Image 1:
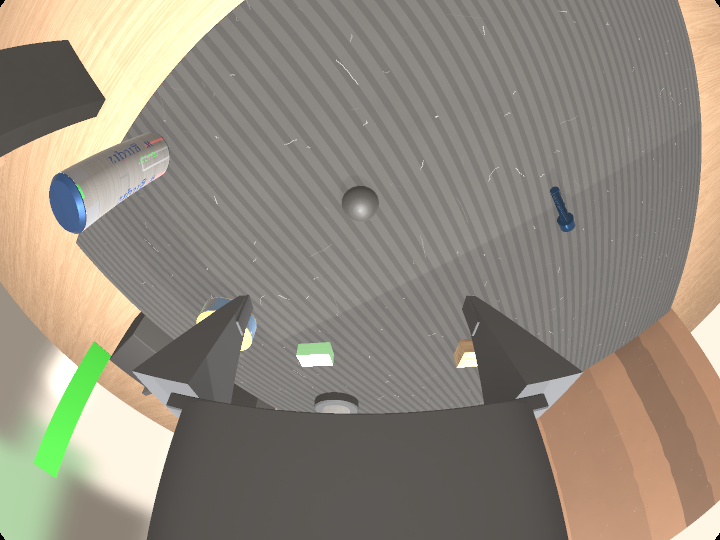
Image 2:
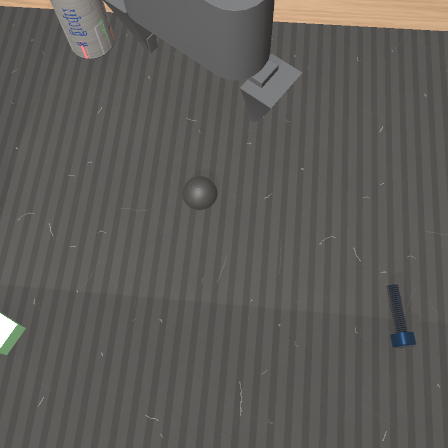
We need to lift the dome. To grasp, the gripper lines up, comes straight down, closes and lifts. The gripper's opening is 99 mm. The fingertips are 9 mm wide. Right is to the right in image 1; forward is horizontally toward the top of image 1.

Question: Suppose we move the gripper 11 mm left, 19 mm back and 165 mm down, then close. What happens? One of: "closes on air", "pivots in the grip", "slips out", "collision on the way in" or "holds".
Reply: holds

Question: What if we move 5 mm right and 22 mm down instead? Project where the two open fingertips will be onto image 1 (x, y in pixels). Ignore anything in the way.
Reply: [272, 273] and [461, 274]

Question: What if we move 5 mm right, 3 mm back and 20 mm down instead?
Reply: [273, 280] and [461, 281]

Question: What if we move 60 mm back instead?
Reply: [277, 372] and [438, 372]

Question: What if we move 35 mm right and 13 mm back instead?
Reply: [326, 322] and [515, 317]

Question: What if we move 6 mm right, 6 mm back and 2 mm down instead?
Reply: [267, 308] and [471, 308]

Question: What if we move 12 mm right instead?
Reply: [275, 302] and [485, 301]

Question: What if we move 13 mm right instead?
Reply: [276, 302] and [487, 301]

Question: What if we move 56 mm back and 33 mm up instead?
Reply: [266, 418] and [450, 418]
